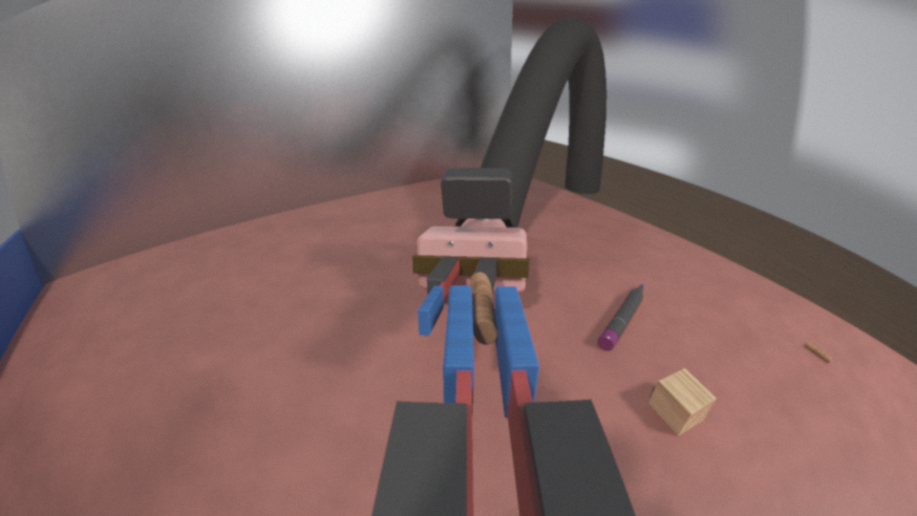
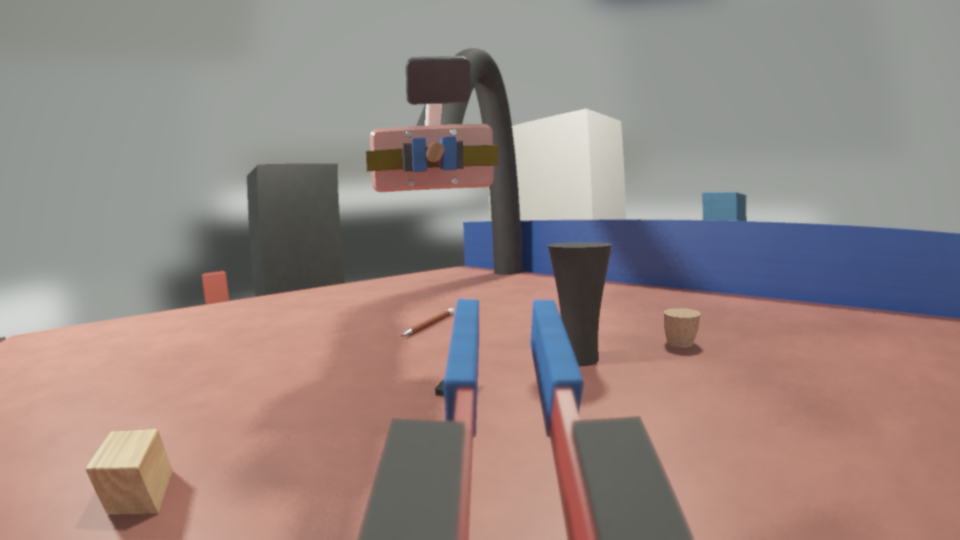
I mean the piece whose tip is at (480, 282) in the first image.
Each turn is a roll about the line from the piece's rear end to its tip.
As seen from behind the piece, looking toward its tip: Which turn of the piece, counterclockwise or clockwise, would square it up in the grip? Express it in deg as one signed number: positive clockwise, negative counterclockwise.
25
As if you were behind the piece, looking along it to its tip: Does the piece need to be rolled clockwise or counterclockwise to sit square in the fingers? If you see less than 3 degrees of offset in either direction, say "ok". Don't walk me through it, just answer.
clockwise
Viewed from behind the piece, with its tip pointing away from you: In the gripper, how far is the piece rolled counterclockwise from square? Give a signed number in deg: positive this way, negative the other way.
25
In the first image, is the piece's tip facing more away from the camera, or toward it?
away
